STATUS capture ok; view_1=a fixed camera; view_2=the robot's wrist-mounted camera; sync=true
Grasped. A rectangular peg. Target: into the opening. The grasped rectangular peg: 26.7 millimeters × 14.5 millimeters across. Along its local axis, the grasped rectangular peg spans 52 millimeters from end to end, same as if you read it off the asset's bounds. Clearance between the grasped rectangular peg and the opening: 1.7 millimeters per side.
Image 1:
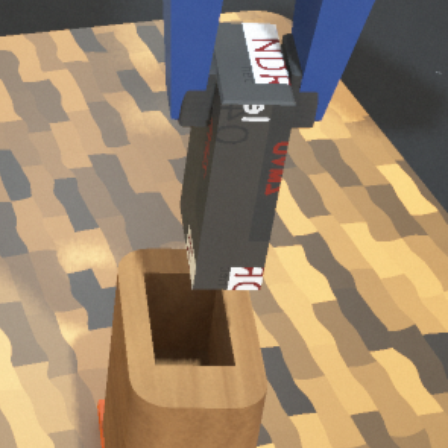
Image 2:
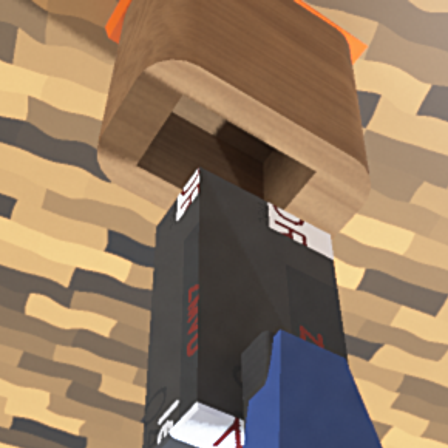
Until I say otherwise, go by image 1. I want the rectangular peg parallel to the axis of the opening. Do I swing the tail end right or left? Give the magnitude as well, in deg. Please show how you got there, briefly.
Tip at [218, 248]
50 mm back along its center line: [248, 68]
If it were straight, that would be at [245, 63]
The difference has a component of 3.5 px right
At about 5.03 px/mm, that's 3.5 / 5.03 = 0.7 mm
Its tail end leans asin(0.7 / 50) = 1° that way, so its tip points left
So: 1° left
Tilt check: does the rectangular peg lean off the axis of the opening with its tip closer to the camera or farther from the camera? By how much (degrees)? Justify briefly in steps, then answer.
If it were straight, the rectangular peg would be seen about 49° from end-on
It's seen about 47° from end-on
Its tail end leans 49 - 47 = 2° closer to the camera, so its tip points farther from the camera
So: 2° farther
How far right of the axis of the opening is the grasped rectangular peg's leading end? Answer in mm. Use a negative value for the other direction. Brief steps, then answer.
Tip at [218, 248], opening at [188, 317]
Gap along the axis ≈ 22.7 mm
Pushed straight in, it lands at [207, 322]
Its miss has a component of 19.9 px right
Scale that way ≈ 4.42 px/mm
Offset = 19.9 / 4.42 = 4.5 mm
So: +4.5
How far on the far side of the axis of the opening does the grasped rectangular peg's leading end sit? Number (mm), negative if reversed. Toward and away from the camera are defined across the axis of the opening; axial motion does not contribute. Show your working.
Image 1: tip at [218, 248], opening at [188, 317]
Image 2: tip at [243, 228], opening at [226, 168]
Let g be the gap along the axis, d the offset away from image 1's camera, and s the offset to the right in image 1
s ≈ 4.5 mm
In image 1 it looks 16.1 mm out along the axis: 0.72 g + 0.69 d - 0.01 s = 16.1
In image 2 it looks 10.2 mm out along the axis: 0.56 g - 0.57 d - 0.61 s = 10.2
Solving: g = 22.8 mm, d = -0.4 mm
So: -0.4
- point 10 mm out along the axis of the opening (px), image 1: [192, 286]
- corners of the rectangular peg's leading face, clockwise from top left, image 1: [182, 208], [241, 209], [256, 290], [194, 289]
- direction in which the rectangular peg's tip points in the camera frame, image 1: [-0.02, 0.78, 0.63]
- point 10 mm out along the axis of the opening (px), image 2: [225, 199]
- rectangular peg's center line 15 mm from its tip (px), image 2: [245, 286]
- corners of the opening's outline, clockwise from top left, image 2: [182, 94], [316, 171], [264, 233], [135, 165]
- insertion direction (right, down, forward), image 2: [0.03, -0.73, 0.69]
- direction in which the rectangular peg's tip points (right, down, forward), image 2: [0.00, -0.74, 0.68]
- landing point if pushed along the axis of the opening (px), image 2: [244, 155]
